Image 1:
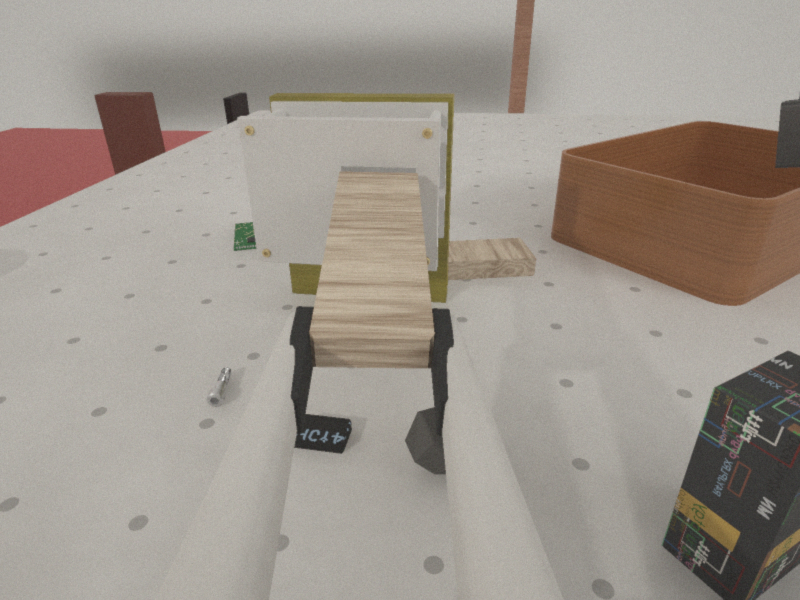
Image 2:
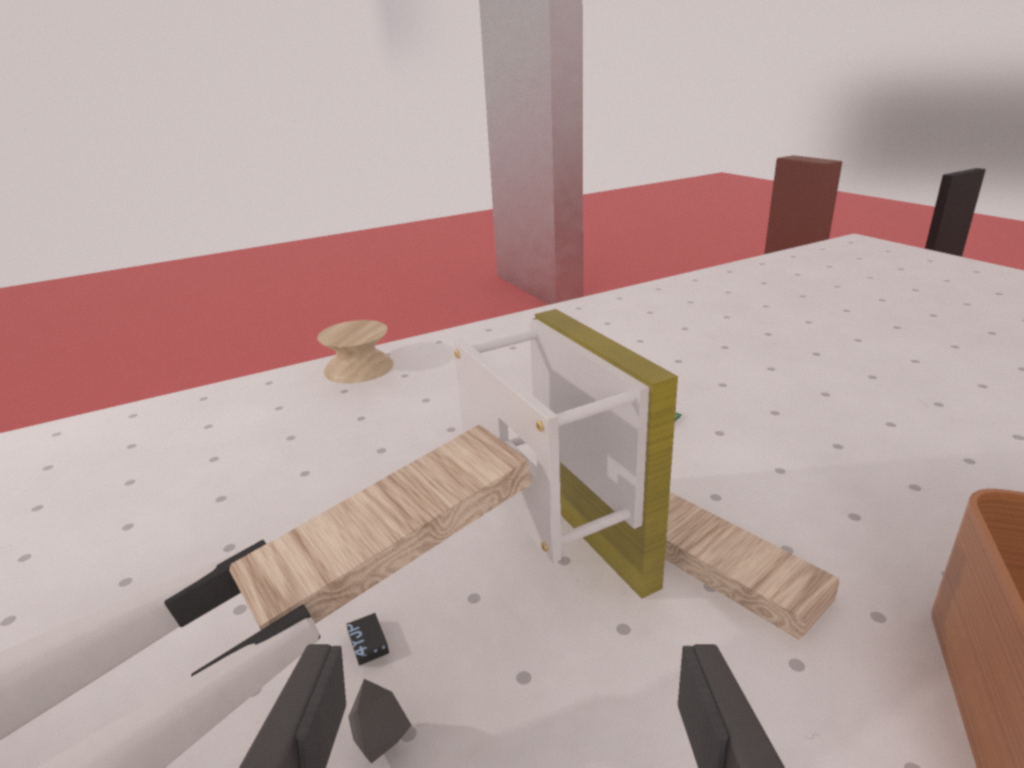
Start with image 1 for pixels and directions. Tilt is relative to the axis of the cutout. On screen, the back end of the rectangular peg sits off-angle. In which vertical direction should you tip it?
Up
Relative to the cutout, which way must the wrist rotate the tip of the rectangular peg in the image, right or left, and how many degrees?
Right, 9 degrees
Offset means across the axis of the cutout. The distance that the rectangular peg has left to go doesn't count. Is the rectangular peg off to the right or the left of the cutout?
It's off to the right.
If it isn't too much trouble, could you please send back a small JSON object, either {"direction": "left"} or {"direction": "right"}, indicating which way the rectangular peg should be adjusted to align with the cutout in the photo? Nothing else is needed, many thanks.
{"direction": "left"}
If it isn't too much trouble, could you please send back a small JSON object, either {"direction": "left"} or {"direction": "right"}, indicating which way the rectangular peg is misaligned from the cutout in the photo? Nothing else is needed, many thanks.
{"direction": "right"}
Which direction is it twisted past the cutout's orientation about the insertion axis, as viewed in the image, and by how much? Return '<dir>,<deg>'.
clockwise,3
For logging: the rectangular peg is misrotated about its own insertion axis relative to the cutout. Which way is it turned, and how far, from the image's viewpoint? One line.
clockwise 3 degrees
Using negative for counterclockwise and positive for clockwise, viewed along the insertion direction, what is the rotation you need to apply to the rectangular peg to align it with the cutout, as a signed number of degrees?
-3°
